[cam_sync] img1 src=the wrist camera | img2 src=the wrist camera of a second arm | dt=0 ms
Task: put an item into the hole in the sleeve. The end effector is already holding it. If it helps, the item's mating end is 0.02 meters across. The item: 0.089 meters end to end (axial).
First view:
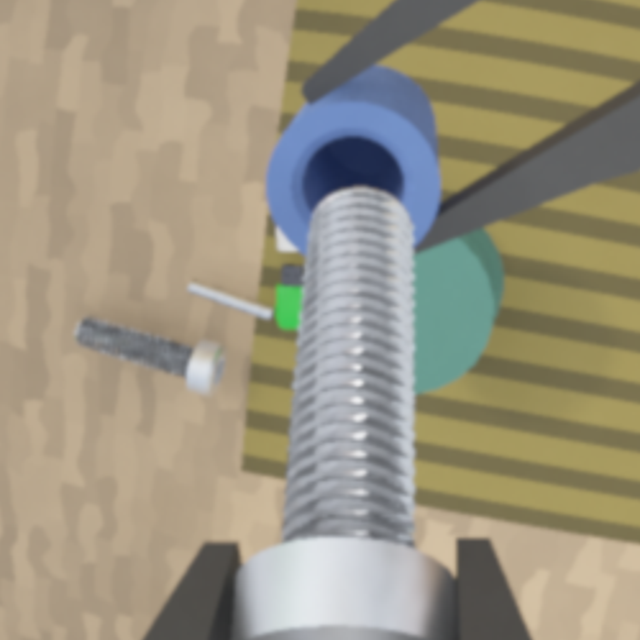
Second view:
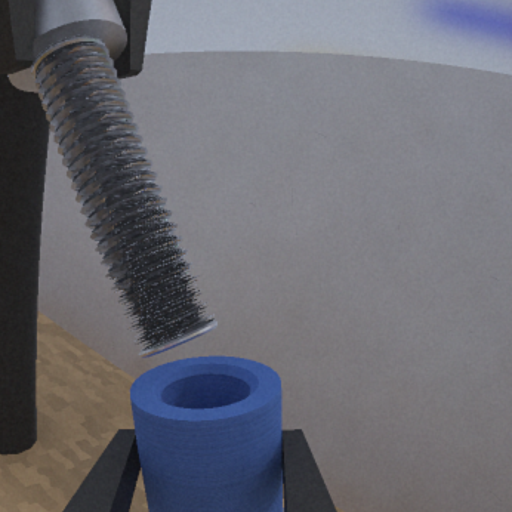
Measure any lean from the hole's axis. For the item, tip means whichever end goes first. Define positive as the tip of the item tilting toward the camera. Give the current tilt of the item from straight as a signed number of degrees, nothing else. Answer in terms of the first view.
23

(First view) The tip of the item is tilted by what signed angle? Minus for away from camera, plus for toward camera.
+23°

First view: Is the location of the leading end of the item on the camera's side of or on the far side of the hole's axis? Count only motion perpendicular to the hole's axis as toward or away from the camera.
far side

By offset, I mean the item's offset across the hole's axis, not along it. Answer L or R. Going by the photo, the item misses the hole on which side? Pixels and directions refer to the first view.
R

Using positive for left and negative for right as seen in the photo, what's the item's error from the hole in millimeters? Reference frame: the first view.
-3.4 mm

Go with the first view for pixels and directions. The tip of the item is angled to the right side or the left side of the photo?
It is angled to the left side.

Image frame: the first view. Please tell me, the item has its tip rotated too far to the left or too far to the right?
Too far to the left.
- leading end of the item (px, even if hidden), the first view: (361, 225)
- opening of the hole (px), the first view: (352, 188)
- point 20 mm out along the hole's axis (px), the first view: (344, 217)
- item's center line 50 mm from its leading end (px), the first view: (351, 440)
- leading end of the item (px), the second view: (179, 342)
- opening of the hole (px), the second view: (205, 384)
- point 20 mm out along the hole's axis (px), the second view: (199, 301)
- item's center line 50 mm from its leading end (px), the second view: (100, 144)
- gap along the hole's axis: 10.4 mm
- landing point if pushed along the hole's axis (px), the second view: (183, 383)
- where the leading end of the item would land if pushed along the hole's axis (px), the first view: (364, 209)

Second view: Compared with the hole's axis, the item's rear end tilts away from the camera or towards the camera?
away

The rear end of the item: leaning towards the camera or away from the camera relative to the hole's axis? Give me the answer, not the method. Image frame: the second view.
away
